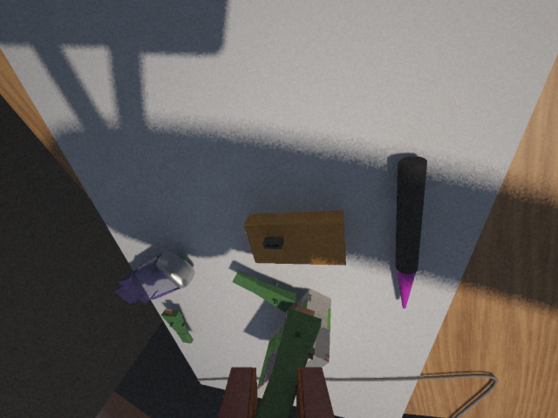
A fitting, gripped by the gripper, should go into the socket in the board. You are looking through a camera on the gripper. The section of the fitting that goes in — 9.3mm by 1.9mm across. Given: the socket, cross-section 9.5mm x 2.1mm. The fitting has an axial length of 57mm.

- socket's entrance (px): (272, 245)
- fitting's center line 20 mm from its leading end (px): (296, 341)
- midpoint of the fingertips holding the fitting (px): (276, 381)
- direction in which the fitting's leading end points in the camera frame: [0.36, -0.47, 0.81]
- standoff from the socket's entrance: 27.2 mm
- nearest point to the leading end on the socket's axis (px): (260, 277)
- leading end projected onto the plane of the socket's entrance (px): (311, 274)
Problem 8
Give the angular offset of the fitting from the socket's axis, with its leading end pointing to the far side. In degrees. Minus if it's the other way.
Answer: 1
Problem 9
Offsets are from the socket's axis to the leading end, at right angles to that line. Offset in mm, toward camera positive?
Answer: -16.1 mm
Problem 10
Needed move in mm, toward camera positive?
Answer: 16.1 mm
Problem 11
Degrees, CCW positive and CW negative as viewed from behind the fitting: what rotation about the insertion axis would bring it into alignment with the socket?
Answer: 10°
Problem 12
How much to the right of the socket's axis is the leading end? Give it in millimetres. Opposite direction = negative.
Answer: 29.9
